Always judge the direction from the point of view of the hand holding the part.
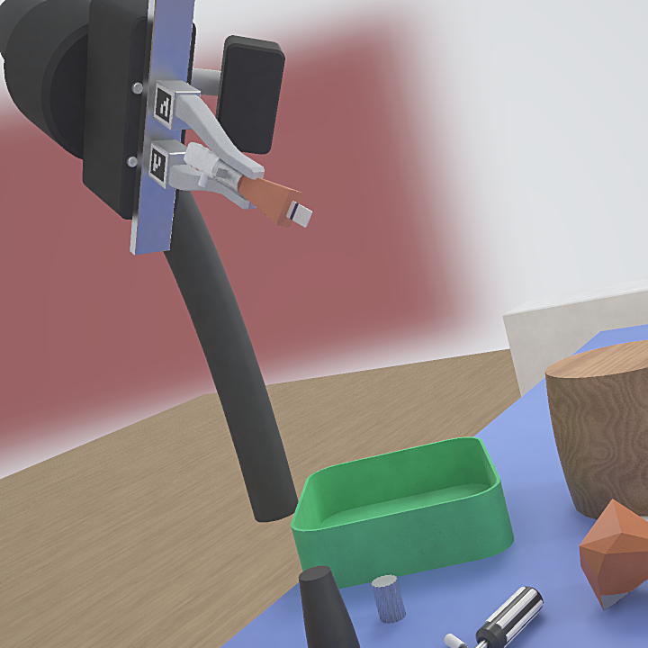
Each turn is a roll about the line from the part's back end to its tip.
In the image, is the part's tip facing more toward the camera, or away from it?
toward

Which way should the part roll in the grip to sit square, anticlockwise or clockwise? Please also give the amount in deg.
clockwise, 17°
